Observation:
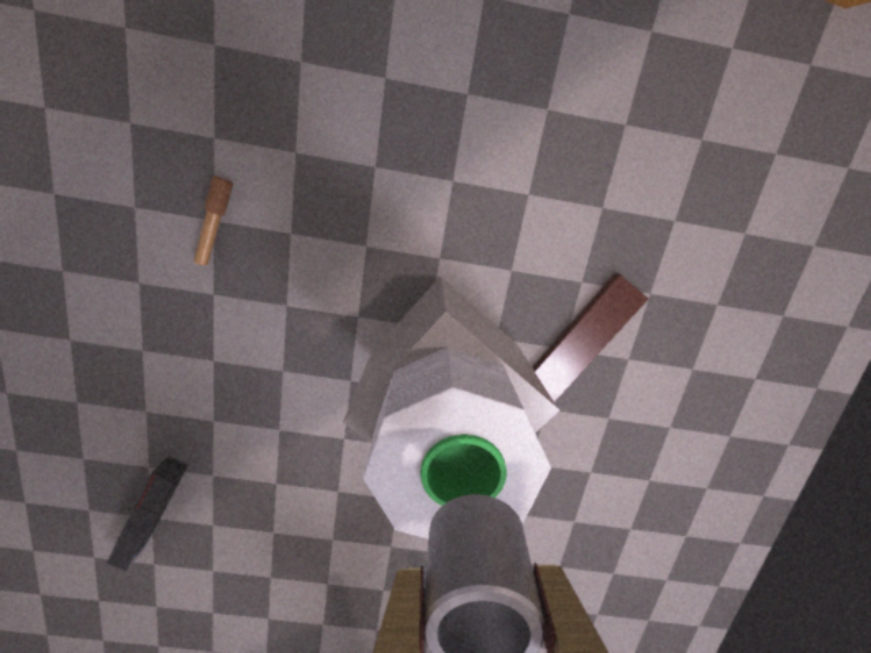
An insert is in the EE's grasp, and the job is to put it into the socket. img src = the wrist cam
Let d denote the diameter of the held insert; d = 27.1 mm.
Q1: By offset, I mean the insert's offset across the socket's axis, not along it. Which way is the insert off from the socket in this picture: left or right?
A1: right

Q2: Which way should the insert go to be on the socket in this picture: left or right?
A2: left

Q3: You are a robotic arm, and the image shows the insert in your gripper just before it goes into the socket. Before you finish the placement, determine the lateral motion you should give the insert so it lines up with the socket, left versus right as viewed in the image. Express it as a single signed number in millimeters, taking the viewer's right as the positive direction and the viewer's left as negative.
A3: -1.5 mm

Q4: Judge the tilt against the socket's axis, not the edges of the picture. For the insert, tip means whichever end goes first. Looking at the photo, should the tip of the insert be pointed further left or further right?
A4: It should be pointed further left.

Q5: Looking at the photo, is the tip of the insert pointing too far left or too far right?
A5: It's pointing too far right.

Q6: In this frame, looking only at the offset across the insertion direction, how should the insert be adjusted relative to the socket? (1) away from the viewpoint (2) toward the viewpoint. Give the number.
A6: 1

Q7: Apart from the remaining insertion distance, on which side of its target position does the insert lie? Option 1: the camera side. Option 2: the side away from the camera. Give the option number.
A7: 1
